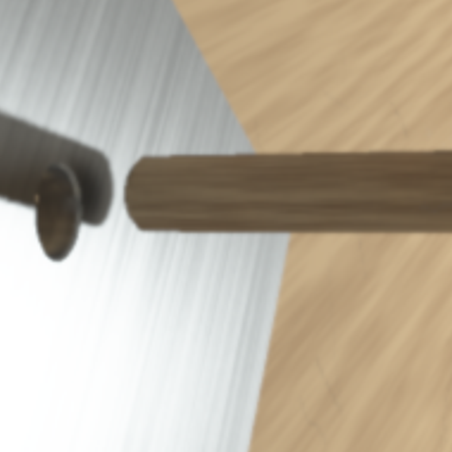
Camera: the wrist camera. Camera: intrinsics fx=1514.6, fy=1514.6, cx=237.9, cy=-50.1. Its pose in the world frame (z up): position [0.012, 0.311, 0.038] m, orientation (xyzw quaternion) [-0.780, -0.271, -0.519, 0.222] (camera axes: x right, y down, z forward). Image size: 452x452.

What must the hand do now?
Move the gripped part 1 mm down in the image and 9 mm towards the camera. Then guide it straight in.
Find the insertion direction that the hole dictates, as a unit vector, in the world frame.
[0.00, 0.00, -1.00]
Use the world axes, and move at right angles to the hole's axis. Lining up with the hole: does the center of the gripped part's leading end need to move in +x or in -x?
-x
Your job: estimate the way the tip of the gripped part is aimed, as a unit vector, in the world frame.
[0.00, 0.00, -1.00]
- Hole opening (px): [58, 212]
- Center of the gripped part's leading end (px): [135, 193]
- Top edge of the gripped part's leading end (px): [135, 166]
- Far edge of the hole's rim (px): [79, 212]
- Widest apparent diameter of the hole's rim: 92 px
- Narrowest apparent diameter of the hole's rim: 43 px
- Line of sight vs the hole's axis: 62°
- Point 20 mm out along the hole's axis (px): [311, 211]
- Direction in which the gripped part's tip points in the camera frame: [-0.93, 0.07, 0.36]
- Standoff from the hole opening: 2 mm
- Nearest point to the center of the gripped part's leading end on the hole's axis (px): [82, 212]
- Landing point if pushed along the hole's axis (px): [113, 194]
